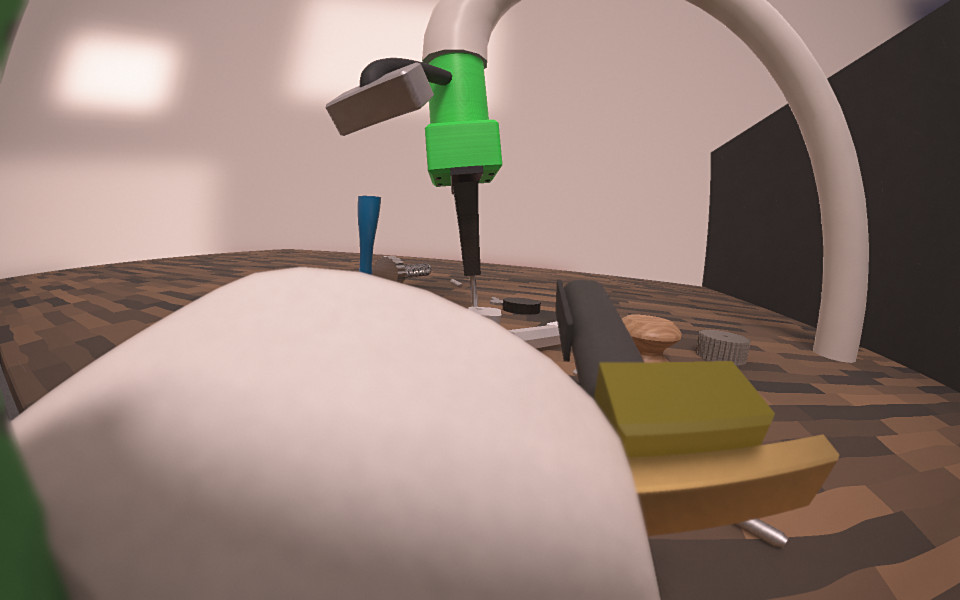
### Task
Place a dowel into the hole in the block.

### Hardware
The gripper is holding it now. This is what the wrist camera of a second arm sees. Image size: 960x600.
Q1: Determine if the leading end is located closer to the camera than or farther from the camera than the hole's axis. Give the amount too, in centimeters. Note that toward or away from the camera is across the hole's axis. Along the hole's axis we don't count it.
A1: Hard to tell from this view: probably between 0.80 cm closer and 1.20 cm farther. I'd look again from closer, or from another side.

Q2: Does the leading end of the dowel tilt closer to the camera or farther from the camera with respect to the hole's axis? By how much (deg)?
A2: Hard to tell from this view: probably between 29.0 deg closer and 10.0 deg farther. I'd look again from closer, or from another side.

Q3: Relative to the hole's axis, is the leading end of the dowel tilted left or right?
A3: right

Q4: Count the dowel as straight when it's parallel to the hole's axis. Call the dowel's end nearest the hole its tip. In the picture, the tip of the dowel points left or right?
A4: right

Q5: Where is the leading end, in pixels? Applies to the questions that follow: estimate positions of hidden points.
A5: (475, 306)

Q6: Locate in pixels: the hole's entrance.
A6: (479, 308)

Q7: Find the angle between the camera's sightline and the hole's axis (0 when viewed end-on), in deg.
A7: 79.1 deg

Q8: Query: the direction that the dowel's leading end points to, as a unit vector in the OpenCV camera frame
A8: [0.08, 0.98, 0.16]

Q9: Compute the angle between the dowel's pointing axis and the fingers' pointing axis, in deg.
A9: 0.0 deg

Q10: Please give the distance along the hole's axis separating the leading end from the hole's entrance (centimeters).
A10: 0.18 cm

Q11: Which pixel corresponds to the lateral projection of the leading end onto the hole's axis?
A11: (479, 306)

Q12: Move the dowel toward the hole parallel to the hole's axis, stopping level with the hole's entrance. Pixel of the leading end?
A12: (475, 308)
